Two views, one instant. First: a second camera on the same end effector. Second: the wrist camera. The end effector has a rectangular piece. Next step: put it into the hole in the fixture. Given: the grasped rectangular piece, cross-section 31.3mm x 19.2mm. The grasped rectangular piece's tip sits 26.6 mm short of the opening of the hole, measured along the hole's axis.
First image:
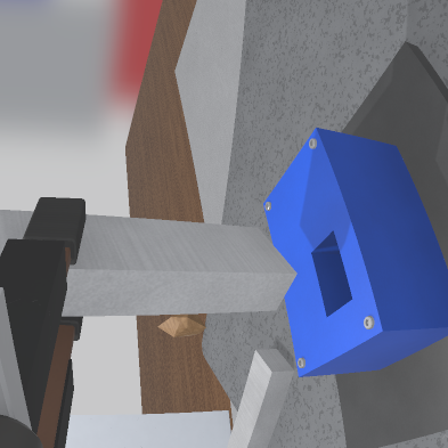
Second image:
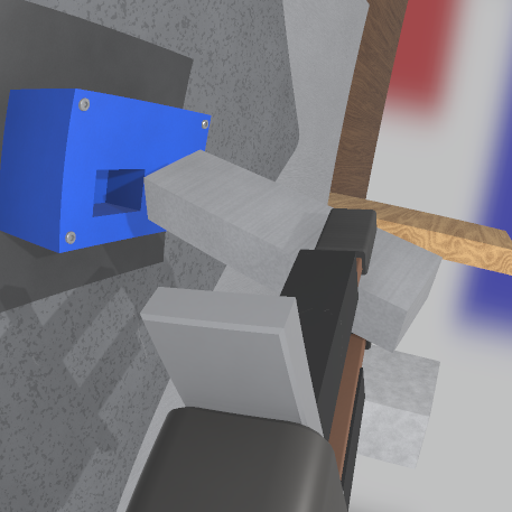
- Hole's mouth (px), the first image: [330, 274]
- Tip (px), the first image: [267, 267]
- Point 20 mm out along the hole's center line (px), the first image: [291, 272]
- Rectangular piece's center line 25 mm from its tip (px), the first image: [218, 266]
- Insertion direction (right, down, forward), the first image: [0.99, 0.04, 0.16]
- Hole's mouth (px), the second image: [119, 191]
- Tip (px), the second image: [174, 183]
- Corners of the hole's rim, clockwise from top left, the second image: [96, 169], [145, 169], [140, 210], [92, 217]
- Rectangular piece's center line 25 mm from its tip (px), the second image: [216, 204]
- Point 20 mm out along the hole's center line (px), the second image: [152, 198]
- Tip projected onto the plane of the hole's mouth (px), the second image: [130, 175]
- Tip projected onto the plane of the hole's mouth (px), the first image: [319, 270]
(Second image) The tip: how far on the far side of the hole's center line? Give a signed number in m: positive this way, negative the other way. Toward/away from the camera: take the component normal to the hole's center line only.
+0.0044
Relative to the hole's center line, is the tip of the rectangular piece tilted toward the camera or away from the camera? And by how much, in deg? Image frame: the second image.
5 deg away
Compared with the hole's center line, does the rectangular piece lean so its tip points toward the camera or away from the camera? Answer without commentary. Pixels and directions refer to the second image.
Away
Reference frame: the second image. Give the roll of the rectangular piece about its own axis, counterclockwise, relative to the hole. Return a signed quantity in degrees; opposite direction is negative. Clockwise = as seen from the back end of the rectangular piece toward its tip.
+25
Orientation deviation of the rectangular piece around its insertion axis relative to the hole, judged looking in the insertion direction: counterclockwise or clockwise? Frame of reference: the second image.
counterclockwise
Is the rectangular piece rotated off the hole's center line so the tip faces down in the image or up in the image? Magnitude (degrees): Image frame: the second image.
11 deg up
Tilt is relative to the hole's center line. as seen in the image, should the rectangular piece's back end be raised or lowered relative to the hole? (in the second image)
it should be raised.
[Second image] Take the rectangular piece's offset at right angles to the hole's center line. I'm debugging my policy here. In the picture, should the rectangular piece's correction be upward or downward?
Downward
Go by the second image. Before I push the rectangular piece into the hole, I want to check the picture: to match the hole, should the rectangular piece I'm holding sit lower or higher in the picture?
lower
